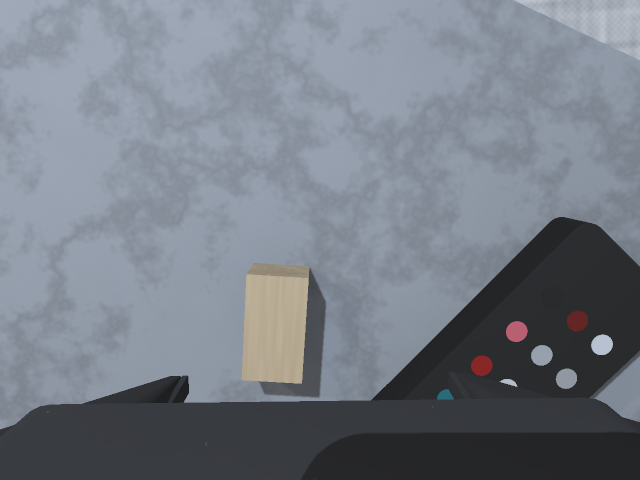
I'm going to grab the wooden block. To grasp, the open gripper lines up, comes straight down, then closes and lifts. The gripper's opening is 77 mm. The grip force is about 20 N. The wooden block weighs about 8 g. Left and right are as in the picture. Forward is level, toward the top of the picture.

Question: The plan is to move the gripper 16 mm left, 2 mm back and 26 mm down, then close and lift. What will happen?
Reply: It's held firmly, and lifts cleanly.

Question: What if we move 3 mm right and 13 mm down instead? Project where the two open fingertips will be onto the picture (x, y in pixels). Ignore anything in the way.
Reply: (207, 367) and (446, 364)
